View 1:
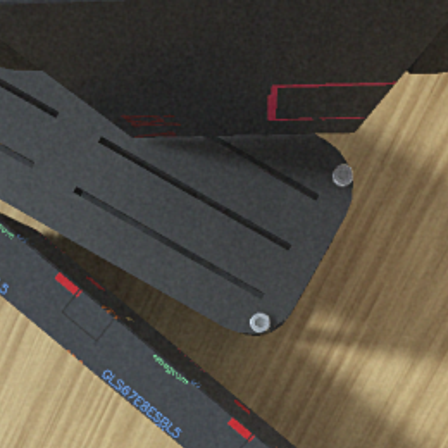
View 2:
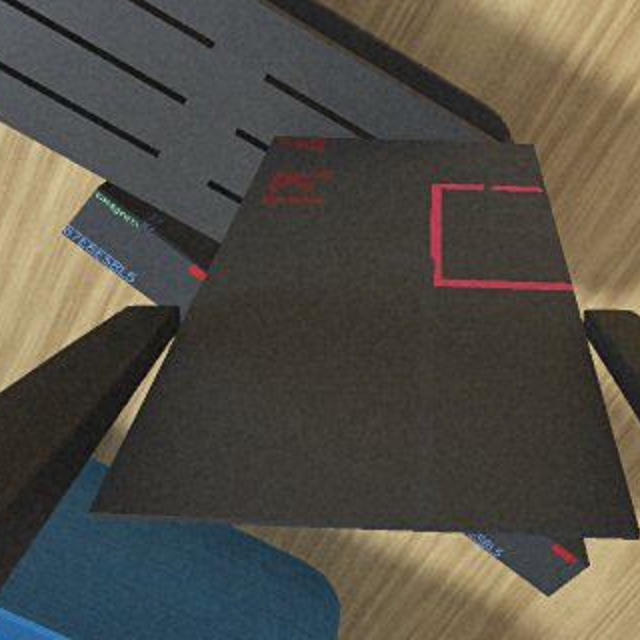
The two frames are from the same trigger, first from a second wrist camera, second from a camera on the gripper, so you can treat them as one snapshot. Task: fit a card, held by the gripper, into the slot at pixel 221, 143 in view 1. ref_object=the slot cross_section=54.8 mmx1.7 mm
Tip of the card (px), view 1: (242, 133)
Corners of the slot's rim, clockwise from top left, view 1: (129, 85), (317, 193), (314, 199), (125, 92)
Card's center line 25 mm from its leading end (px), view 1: (237, 112)
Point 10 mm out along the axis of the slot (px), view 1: (217, 128)
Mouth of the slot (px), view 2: (379, 143)
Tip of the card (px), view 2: (403, 141)
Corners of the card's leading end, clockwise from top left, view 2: (281, 135), (526, 143), (526, 147), (281, 139)
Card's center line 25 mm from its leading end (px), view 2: (397, 203)
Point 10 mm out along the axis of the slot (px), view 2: (374, 157)
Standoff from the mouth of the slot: 0.0022 m
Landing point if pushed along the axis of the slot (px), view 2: (404, 138)
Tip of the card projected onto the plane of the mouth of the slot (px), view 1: (243, 136)

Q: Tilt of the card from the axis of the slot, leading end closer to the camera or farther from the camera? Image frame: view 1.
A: Farther

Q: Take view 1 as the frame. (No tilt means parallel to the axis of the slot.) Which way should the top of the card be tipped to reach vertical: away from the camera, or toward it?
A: away

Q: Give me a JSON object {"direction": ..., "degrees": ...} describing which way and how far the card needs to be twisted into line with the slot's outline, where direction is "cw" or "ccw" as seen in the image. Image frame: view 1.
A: {"direction": "cw", "degrees": 30}

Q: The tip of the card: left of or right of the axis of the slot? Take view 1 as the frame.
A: Right

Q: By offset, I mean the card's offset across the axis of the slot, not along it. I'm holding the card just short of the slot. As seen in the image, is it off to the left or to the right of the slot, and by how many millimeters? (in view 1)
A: To the right, 5.5 mm
